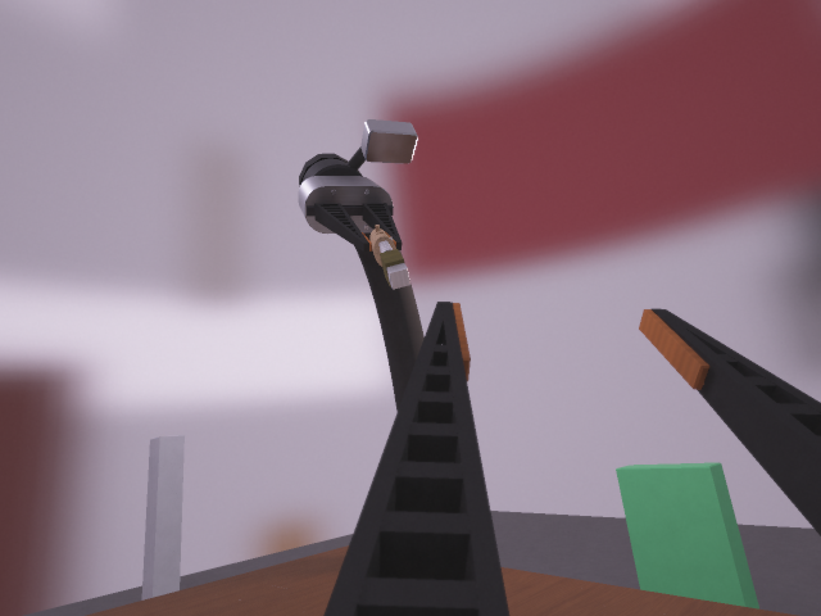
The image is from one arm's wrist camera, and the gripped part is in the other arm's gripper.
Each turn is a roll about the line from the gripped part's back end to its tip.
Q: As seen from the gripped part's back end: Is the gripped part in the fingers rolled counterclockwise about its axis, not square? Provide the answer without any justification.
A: no
